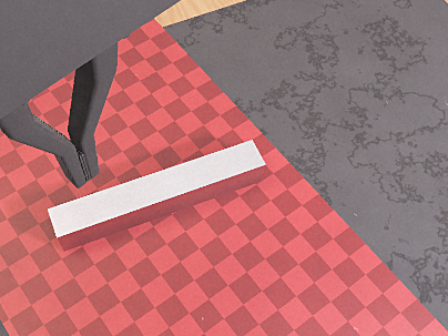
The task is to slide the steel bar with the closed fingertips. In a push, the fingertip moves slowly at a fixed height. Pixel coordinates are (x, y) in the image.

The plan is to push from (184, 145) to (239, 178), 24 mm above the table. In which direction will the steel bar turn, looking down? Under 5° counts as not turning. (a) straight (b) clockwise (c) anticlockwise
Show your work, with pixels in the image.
In the image, it goes mostly right.
The center of mass is at (159, 194). Projected to the push's height, it's at (159, 188).
The push's line passes above the center of mass.
Pushing right, above the center of mass, turns it clockwise.
Answer: b
